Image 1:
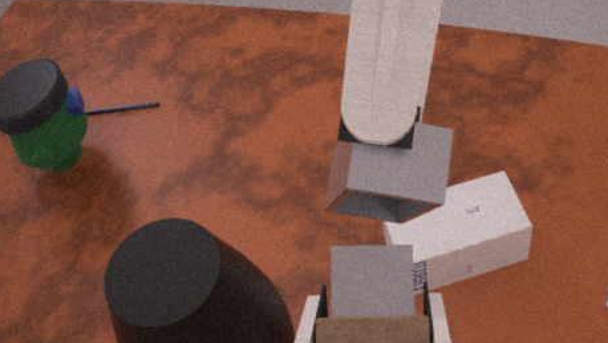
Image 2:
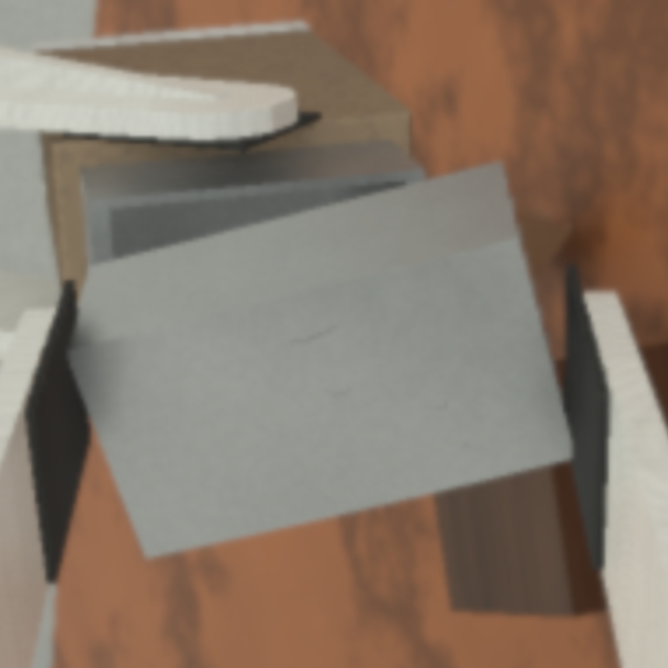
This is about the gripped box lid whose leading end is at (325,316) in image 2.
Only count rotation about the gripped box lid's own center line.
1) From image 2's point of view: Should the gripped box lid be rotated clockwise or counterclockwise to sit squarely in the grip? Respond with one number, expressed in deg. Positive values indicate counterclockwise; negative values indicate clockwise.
-13.7

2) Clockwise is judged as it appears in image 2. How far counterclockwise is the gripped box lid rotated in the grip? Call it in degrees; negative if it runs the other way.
13.7

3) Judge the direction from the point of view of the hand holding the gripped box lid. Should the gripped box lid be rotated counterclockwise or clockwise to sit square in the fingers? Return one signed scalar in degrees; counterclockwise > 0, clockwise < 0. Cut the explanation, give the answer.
-13.7

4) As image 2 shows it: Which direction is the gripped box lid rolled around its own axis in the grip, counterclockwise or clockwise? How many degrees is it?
Counterclockwise, 13.7°
